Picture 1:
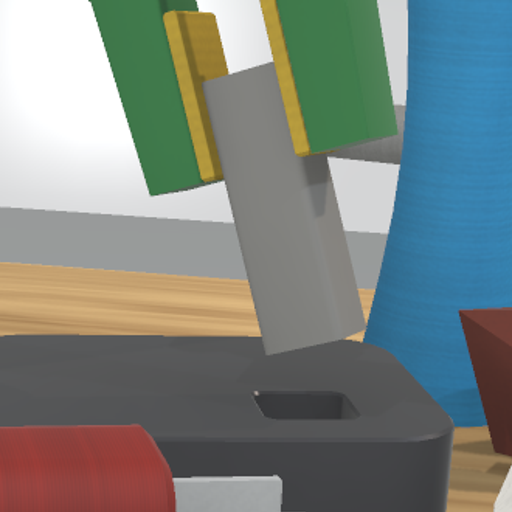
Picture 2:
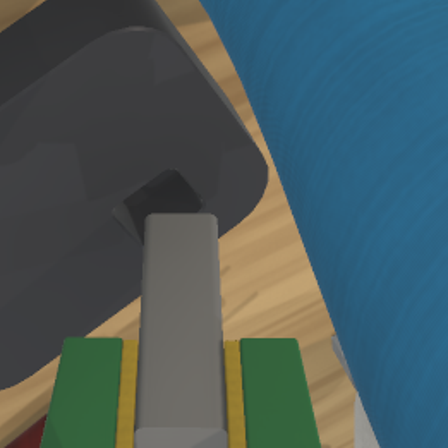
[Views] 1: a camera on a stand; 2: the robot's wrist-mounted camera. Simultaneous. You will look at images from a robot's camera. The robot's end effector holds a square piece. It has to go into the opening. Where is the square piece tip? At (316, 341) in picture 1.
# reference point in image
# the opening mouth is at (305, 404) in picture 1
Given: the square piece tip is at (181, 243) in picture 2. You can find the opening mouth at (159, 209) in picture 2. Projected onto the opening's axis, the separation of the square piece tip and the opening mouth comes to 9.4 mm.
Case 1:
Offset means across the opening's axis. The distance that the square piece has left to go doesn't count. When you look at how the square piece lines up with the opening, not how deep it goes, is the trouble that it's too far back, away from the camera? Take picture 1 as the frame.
Yes
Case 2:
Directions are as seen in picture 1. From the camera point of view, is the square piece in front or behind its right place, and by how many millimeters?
Behind, 0.8 mm
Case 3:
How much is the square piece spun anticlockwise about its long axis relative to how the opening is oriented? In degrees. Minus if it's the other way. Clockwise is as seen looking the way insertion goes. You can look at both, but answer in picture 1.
-31
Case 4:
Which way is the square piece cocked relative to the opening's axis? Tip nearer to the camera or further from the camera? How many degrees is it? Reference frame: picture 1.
11° nearer
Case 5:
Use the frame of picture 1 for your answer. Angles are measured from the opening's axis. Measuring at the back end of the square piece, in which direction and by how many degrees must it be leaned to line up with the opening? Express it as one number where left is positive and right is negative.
-17°
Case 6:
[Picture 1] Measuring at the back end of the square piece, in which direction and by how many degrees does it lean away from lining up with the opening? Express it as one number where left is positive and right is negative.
+17°
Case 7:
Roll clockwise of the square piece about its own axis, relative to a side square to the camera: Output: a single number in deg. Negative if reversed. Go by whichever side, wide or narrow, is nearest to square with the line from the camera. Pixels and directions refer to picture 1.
20
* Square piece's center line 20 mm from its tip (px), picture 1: (285, 207)
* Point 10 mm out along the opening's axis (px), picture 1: (309, 338)
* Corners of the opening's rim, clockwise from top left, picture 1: (251, 391), (340, 391), (361, 419), (267, 418)
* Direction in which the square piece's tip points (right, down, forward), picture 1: [0.24, 0.97, 0.09]
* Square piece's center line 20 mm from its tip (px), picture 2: (181, 338)
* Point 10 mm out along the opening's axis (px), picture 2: (178, 251)
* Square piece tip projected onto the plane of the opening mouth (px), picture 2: (163, 204)
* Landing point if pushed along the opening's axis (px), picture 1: (312, 403)
